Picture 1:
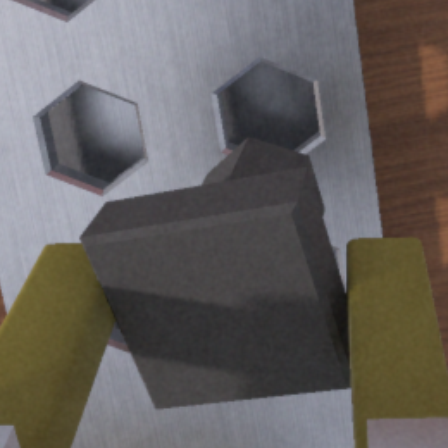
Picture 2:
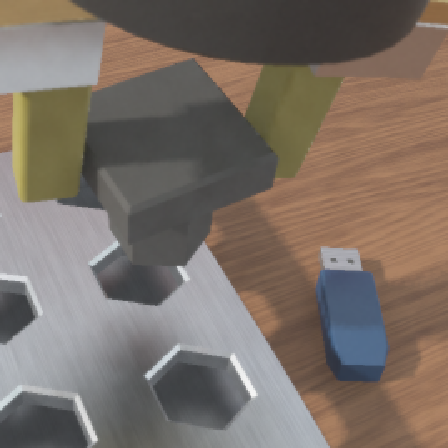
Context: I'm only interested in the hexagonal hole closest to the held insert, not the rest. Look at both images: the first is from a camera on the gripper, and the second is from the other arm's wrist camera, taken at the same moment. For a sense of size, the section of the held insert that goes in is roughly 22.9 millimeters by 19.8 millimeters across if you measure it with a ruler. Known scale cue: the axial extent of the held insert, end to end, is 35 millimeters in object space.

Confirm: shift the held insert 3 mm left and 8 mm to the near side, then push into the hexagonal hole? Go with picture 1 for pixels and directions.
No. Swing the held insert's back end 4° right and 12° to the near side, pivoting on its tip. Twist it 7° clockwise, as seen from its back end. Then make that move, and guide it straight in.
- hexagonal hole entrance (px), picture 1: (268, 116)
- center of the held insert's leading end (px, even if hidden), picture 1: (267, 189)
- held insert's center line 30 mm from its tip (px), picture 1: (227, 295)
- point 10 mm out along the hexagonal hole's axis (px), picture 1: (264, 129)
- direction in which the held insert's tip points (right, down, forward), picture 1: [0.12, -0.37, 0.92]
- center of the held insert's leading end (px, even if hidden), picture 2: (159, 232)
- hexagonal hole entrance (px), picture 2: (138, 270)
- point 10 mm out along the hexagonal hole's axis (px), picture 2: (141, 242)
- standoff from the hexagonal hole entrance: 21 mm
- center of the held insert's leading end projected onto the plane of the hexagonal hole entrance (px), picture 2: (151, 294)
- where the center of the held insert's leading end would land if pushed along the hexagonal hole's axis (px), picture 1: (275, 154)
